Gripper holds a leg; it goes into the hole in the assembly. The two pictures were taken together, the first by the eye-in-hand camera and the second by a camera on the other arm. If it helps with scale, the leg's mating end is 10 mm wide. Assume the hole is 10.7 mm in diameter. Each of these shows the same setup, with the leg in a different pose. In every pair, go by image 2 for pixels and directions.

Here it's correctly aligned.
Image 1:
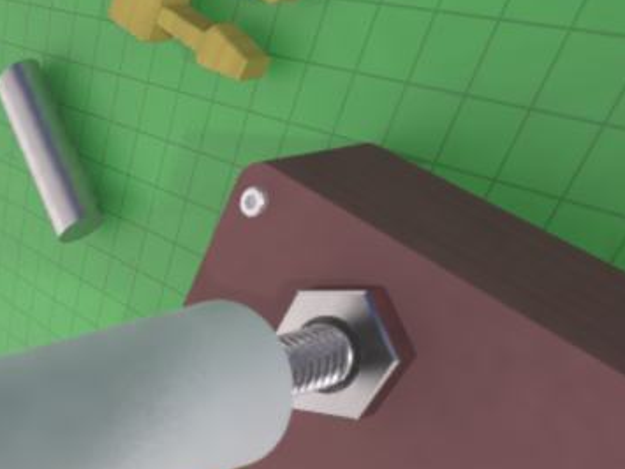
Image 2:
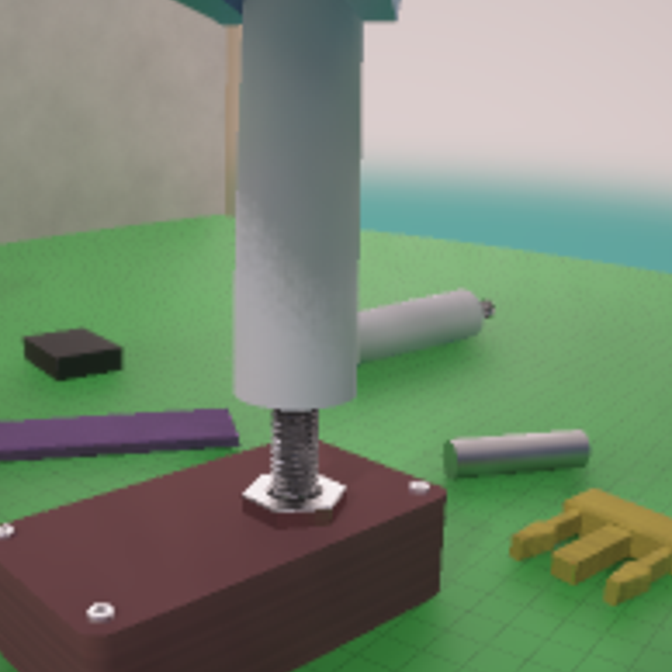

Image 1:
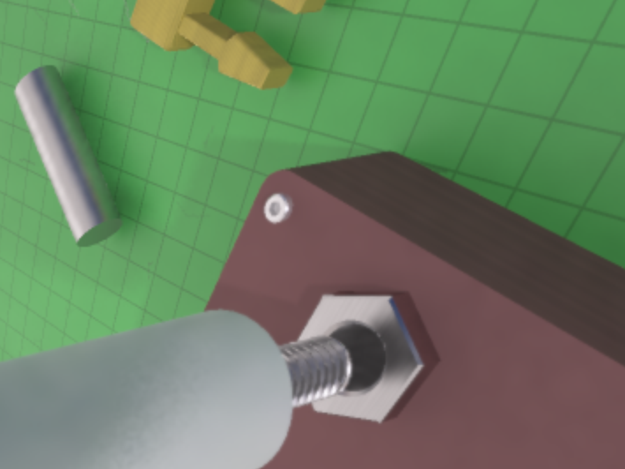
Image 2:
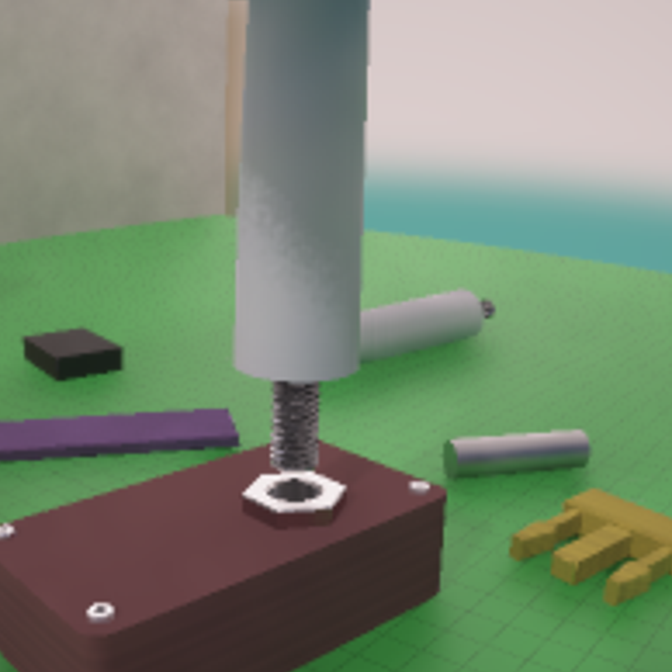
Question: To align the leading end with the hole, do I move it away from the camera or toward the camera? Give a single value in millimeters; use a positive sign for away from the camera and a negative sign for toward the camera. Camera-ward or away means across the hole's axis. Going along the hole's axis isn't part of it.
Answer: 0
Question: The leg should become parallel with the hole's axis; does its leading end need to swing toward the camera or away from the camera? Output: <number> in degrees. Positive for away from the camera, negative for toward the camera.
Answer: 0
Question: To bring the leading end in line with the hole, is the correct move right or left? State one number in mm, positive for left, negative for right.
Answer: 0
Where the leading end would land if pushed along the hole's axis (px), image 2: [294, 490]

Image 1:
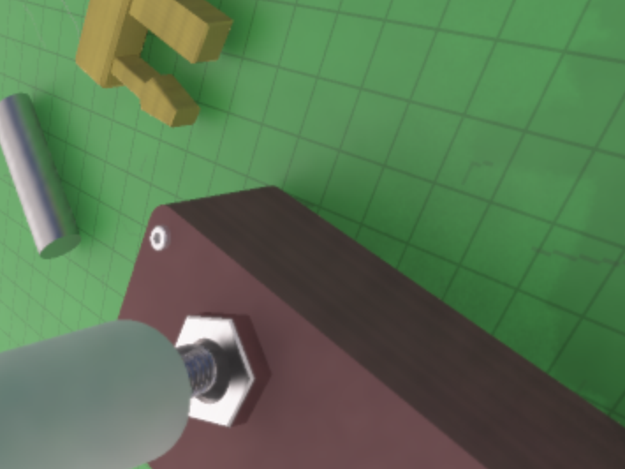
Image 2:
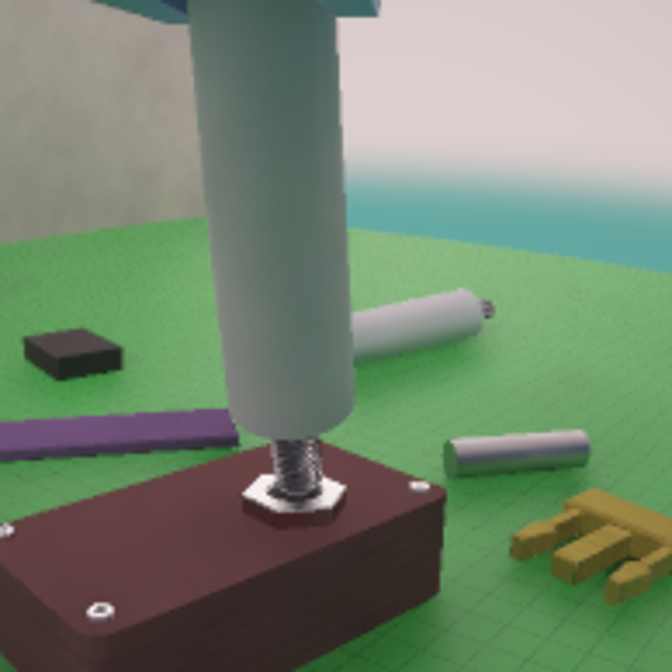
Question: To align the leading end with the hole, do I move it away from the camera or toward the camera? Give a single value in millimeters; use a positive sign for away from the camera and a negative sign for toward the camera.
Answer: -1
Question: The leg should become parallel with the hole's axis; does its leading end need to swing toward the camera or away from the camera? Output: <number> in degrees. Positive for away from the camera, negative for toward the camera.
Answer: -20
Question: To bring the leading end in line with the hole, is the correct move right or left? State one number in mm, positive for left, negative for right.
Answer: 1
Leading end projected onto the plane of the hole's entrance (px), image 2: [298, 487]

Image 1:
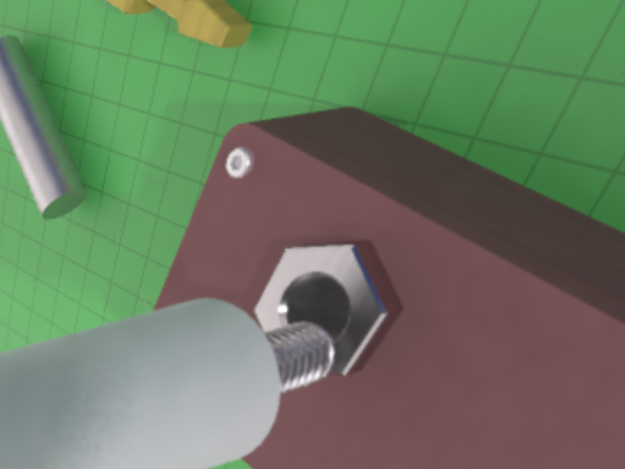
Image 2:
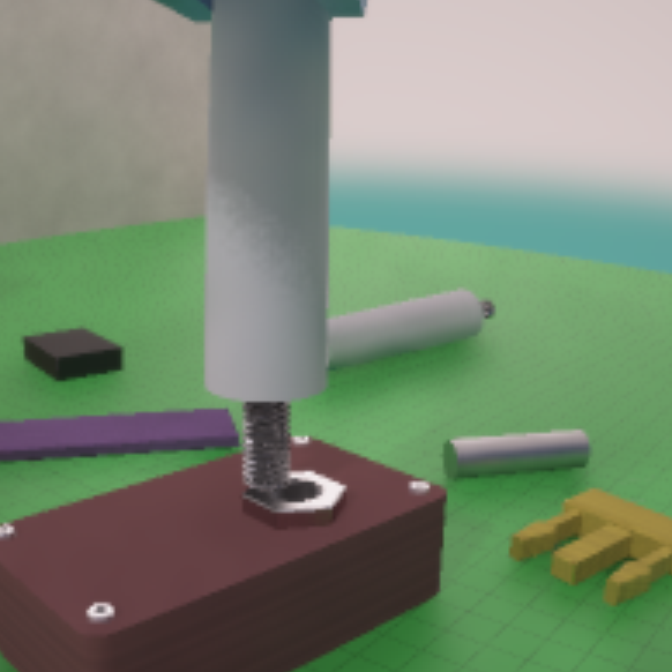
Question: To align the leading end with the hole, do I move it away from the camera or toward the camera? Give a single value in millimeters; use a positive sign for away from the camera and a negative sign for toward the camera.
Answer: -2
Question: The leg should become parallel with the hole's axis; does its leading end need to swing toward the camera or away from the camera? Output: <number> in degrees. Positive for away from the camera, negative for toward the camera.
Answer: 0
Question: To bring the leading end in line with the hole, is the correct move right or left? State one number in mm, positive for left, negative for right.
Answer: -6
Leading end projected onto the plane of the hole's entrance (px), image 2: [266, 486]

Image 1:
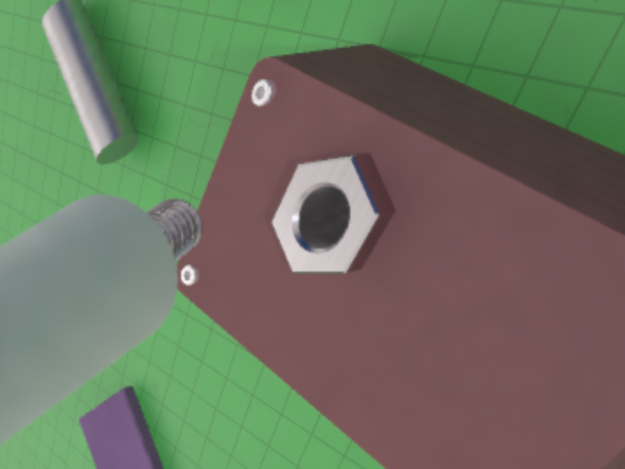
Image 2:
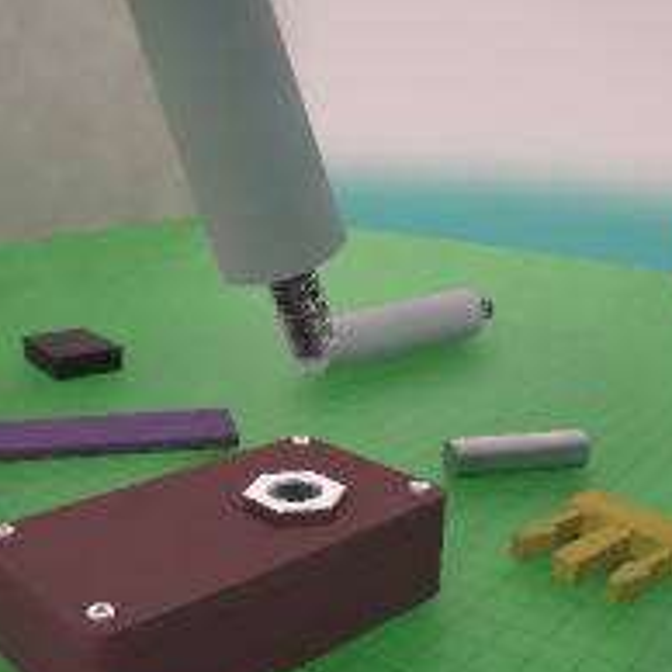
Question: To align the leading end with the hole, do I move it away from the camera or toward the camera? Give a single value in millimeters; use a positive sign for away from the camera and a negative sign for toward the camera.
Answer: -1
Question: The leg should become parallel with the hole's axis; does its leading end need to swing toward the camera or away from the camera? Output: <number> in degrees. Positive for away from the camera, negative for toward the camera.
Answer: -14
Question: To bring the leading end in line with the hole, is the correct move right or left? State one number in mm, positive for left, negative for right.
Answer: 4
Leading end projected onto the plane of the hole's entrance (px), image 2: [313, 487]

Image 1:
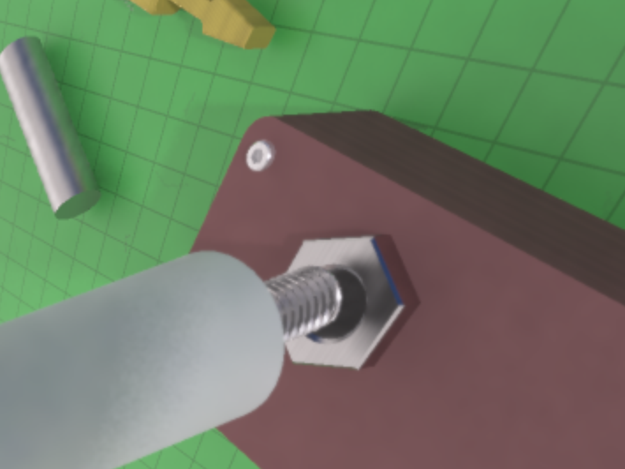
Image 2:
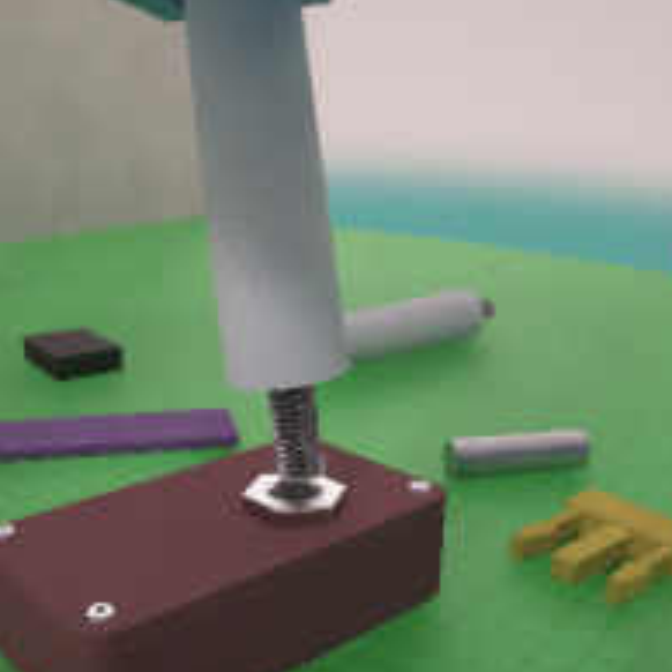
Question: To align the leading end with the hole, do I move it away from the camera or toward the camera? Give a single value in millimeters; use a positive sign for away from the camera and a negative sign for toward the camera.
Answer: 0
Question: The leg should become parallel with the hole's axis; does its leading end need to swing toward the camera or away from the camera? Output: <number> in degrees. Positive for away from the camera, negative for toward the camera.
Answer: 3
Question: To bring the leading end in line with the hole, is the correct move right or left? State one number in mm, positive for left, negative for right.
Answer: 2
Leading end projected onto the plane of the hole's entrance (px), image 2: [302, 490]
